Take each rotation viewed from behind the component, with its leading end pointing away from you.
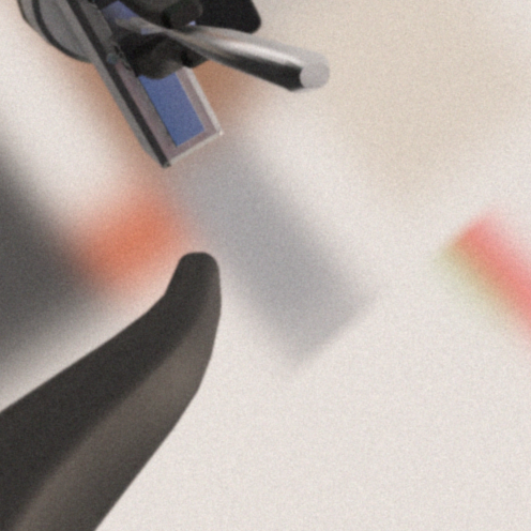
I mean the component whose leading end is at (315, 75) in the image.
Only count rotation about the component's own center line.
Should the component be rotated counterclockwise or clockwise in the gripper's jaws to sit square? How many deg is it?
clockwise, 20°
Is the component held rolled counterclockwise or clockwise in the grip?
counterclockwise
